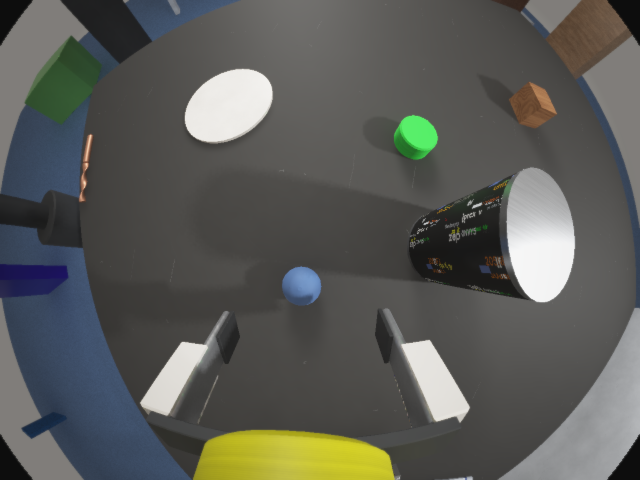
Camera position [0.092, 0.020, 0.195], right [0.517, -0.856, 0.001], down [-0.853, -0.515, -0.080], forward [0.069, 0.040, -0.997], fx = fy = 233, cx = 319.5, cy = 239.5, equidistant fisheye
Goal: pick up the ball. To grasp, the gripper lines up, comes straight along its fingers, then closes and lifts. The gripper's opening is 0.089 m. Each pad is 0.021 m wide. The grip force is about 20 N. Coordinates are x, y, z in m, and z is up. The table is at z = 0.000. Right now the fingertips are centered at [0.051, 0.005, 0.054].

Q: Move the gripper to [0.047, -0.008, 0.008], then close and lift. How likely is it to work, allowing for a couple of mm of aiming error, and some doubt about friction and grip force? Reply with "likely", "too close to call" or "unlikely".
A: unlikely

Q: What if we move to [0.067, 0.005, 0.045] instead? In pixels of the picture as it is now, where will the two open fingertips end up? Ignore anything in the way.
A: [252, 302] and [385, 298]

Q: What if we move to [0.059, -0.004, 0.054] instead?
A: [255, 322] and [394, 318]

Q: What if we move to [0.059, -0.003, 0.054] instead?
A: [252, 321] and [392, 317]

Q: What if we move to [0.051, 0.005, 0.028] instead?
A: [248, 315] and [368, 313]
